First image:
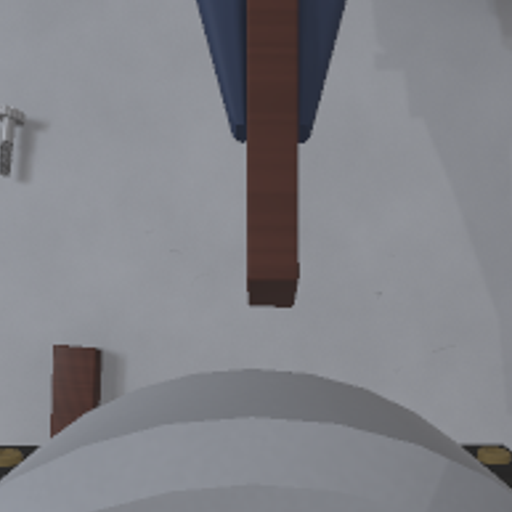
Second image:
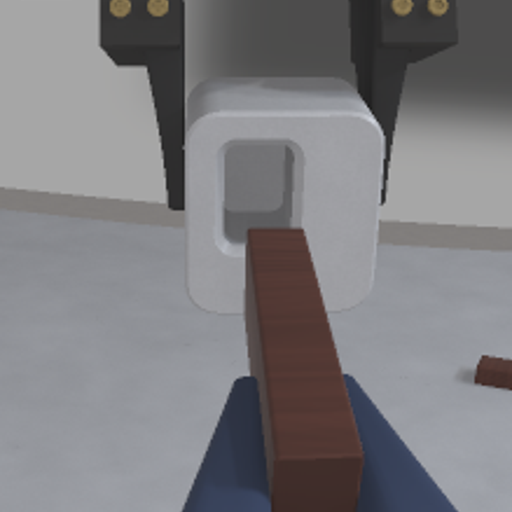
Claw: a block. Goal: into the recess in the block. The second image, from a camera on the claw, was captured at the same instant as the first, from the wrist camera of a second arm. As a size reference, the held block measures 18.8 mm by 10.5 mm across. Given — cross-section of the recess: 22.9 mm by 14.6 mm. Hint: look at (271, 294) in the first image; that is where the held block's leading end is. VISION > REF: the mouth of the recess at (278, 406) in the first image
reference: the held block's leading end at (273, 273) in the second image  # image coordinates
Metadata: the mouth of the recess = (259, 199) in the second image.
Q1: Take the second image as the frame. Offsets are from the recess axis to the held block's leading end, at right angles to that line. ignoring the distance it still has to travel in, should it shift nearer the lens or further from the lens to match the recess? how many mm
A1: nearer the lens, 4 mm
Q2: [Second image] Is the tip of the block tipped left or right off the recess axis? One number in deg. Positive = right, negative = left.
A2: +0.1
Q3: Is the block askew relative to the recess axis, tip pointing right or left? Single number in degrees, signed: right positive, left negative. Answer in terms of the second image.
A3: +0.1
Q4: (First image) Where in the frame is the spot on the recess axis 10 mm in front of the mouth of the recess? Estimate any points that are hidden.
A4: (278, 358)
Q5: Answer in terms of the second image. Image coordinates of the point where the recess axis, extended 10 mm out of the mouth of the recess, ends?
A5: (262, 219)
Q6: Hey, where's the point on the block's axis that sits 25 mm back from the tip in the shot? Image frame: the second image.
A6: (286, 346)
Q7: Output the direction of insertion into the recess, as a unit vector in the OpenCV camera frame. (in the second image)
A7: [0.00, -0.27, 0.96]
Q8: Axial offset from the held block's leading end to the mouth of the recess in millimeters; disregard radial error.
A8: 25 mm
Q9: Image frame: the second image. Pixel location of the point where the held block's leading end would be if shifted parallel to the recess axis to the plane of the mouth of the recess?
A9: (263, 218)
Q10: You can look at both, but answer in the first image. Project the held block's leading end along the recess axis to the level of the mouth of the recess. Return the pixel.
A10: (272, 409)
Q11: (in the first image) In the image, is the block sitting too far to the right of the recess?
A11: No
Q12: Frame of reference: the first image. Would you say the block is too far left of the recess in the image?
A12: Yes
